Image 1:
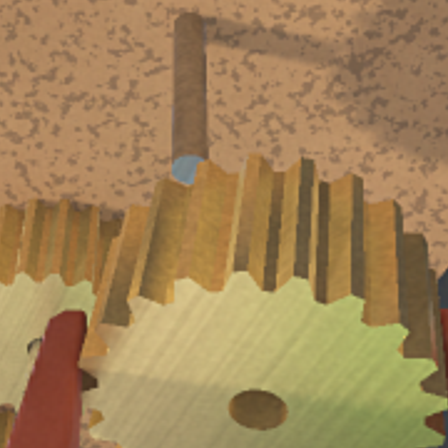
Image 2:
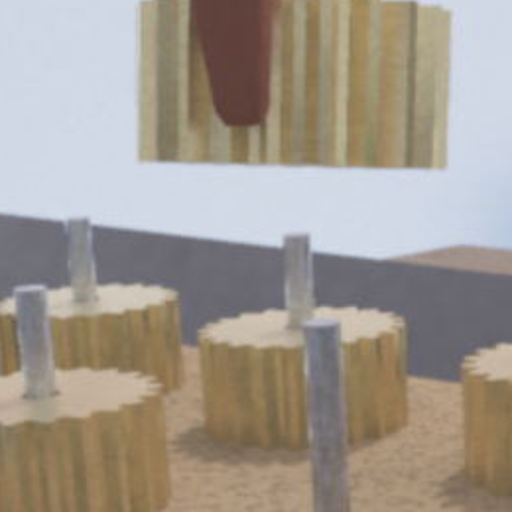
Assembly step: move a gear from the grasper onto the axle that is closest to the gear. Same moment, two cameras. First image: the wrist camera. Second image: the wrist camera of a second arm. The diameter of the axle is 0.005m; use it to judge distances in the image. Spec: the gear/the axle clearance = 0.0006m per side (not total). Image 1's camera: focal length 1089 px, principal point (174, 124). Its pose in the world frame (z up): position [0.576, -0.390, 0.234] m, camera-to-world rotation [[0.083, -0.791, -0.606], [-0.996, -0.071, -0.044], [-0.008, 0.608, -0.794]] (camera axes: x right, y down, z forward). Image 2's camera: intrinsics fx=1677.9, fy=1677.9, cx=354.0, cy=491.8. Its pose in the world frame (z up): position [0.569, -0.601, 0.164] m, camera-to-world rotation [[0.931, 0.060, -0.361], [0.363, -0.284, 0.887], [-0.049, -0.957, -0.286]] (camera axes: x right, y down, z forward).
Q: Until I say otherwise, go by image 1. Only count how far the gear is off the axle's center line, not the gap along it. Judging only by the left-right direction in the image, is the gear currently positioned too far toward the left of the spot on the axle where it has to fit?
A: No
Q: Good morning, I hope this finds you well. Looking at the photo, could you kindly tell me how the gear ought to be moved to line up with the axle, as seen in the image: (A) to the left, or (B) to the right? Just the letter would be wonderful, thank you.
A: A
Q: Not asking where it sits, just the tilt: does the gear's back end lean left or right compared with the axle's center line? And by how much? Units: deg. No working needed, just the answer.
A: 7° left
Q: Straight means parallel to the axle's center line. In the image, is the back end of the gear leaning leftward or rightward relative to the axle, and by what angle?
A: Leftward, 7°
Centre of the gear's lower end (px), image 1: (269, 285)
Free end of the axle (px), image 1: (190, 169)
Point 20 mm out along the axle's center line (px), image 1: (190, 277)
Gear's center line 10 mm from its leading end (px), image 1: (263, 348)
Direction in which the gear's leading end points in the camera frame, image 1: [0.13, -0.57, 0.81]
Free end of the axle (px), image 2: (321, 322)
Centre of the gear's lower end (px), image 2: (292, 165)
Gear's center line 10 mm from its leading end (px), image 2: (293, 82)
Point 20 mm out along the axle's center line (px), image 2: (313, 169)
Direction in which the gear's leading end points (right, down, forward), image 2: [-0.03, 0.98, 0.18]
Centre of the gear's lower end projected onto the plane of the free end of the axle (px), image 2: (302, 336)
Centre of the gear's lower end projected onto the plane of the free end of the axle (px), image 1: (259, 168)
